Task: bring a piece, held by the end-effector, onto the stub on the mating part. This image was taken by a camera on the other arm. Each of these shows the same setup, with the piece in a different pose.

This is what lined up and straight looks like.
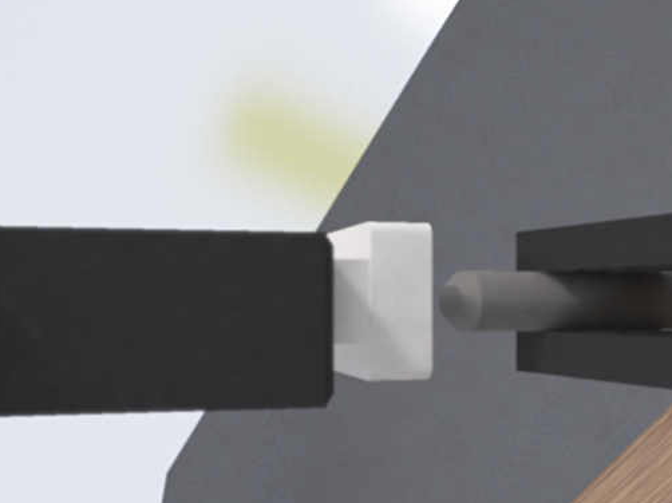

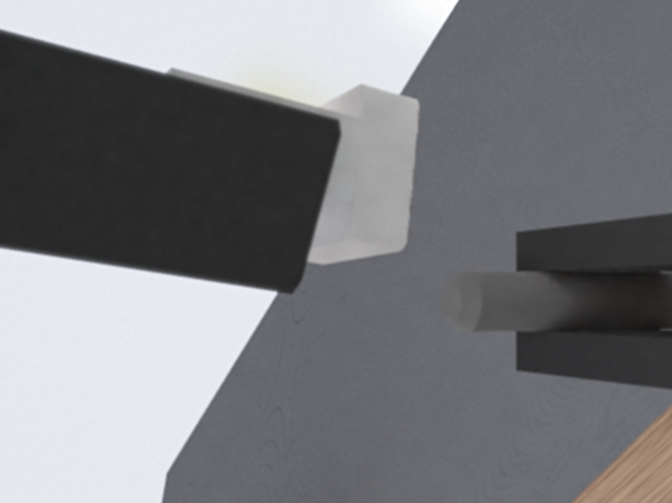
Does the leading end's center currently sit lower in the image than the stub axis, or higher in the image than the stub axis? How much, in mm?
15.4 mm higher
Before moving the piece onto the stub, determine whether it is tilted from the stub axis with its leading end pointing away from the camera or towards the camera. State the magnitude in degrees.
12° away
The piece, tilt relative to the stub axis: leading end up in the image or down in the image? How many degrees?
9° down
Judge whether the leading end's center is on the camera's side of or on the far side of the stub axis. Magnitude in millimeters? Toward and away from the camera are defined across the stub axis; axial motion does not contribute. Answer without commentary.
1.5 mm to the far side
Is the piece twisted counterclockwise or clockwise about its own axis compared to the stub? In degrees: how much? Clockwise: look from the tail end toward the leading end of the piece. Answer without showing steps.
3° counterclockwise
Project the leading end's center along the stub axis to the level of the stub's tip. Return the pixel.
[448, 190]
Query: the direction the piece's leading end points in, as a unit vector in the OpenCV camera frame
[0.89, 0.14, 0.42]

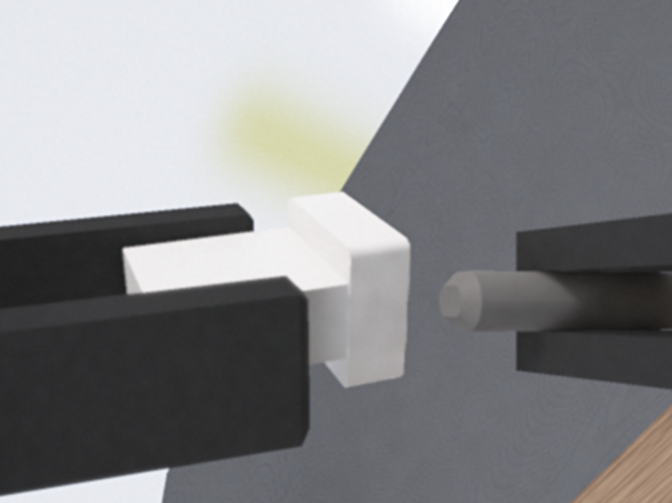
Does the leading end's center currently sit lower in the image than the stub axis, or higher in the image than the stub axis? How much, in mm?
2.9 mm higher
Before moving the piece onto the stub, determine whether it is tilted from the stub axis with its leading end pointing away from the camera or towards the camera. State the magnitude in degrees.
5° away
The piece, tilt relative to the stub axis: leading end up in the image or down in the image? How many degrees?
8° up
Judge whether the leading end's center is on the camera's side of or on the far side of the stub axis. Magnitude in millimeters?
1.8 mm to the far side
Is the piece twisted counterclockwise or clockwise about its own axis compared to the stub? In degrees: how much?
24° clockwise
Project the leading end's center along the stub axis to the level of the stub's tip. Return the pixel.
[444, 280]
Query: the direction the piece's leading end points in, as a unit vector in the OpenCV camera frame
[0.95, -0.15, 0.29]

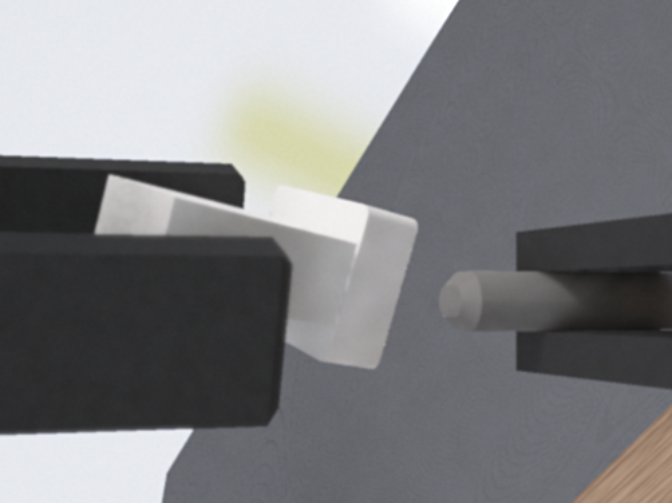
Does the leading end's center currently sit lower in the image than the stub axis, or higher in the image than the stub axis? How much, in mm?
3.2 mm higher
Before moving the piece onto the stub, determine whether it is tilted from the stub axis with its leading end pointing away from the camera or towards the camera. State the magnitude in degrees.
20° away
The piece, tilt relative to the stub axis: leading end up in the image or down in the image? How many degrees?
10° down
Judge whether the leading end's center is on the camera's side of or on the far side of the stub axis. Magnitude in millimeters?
0.3 mm to the far side
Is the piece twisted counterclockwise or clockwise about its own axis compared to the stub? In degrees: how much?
12° clockwise
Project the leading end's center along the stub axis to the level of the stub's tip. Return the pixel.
[449, 278]
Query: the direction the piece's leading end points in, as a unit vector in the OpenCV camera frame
[0.83, 0.16, 0.53]

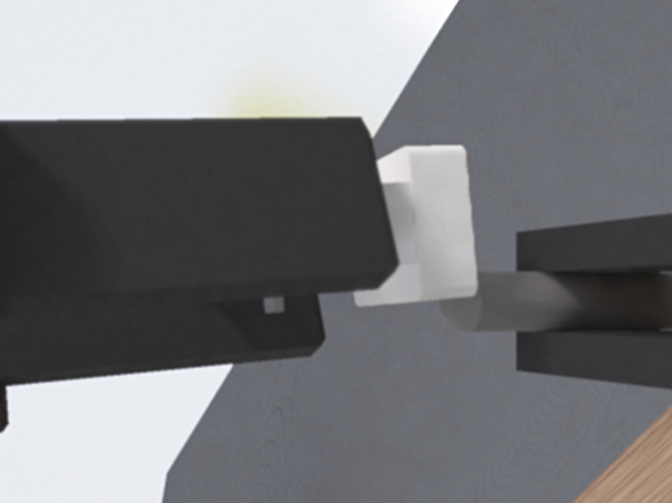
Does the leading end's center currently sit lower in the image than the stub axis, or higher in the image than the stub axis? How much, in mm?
10.0 mm higher
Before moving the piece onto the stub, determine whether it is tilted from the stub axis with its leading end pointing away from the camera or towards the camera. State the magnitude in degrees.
4° away
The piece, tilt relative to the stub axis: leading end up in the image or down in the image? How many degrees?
4° up
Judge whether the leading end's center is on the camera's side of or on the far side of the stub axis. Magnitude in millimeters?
2.3 mm to the far side
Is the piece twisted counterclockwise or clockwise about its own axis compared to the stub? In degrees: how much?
2° counterclockwise
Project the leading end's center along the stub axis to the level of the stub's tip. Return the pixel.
[444, 230]
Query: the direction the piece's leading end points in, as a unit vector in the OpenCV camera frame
[0.96, -0.07, 0.29]
